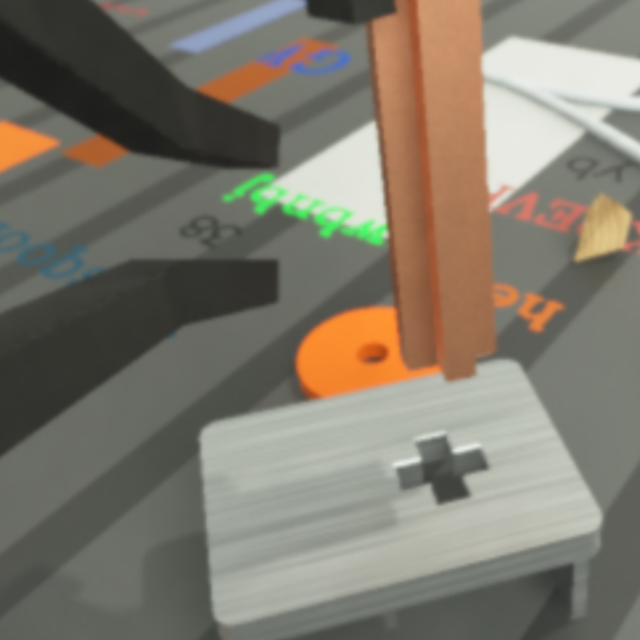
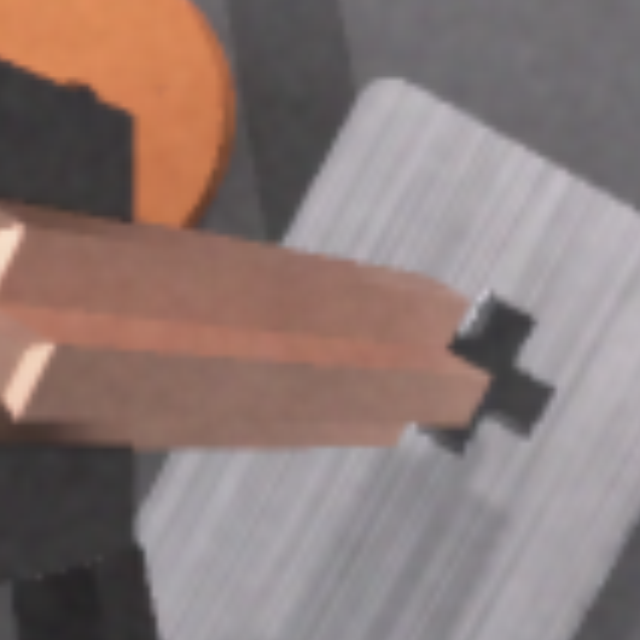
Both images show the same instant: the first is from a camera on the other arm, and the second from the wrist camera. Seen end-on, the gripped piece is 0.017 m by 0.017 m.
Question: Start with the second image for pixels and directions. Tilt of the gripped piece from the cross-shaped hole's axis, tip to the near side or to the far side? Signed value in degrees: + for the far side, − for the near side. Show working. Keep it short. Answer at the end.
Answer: If it were straight, the gripped piece would be seen about 17° from end-on
It's seen about 21° from end-on
Its rear end leans 21 - 17 = 4° to the far side, so its tip points to the near side
=> -4
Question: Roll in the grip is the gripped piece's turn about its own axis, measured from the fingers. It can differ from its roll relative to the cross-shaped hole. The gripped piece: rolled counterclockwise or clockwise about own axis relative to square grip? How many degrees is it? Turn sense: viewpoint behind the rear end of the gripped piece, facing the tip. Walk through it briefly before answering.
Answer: Across its tip, its midline runs from (381, 425) to (448, 296)
Square in the fingers, that would run from (414, 434) to (414, 288)
So it's rolled about 29° clockwise
=> 29 degrees clockwise
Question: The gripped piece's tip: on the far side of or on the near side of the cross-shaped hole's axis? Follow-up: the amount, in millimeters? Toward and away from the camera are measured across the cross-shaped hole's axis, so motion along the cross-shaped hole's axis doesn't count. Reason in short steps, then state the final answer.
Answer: The second image: tip at (414, 361), cross-shaped hole at (473, 375)
The first image: tip at (448, 357), cross-shaped hole at (441, 466)
Let g be the gap along the axis, d the offset away from the second image's camera, and s the offset downward in the second image
s ≈ -2.2 mm
In the second image it looks 5.8 mm out along the axis: 0.26 g + 0.96 d + 0.02 s = 5.8
In the first image it looks 19.3 mm out along the axis: 0.69 g + 0.48 d - 0.54 s = 19.3
Solving: g = 27.1 mm, d = -1.3 mm
=> 1.3 mm to the near side
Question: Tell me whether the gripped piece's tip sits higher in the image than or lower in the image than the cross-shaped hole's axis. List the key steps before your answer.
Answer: Tip at (414, 361), cross-shaped hole at (473, 375)
Gap along the axis ≈ 27.4 mm
Pushed straight in, it lands at (483, 355)
Its miss has a component of 19.0 px toward the top of the picture
Scale that way ≈ 8.79 px/mm
Offset = 19.0 / 8.79 = 2.2 mm
=> higher
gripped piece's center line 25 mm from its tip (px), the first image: (439, 237)
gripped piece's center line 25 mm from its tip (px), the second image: (315, 352)
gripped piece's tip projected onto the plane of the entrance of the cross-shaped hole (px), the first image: (453, 463)
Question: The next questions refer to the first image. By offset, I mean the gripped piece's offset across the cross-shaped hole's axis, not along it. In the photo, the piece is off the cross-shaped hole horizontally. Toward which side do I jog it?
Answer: The left side
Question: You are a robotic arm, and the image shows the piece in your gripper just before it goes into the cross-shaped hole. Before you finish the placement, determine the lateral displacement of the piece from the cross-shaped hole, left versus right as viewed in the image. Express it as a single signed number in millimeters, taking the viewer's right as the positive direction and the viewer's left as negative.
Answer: +2.5 mm
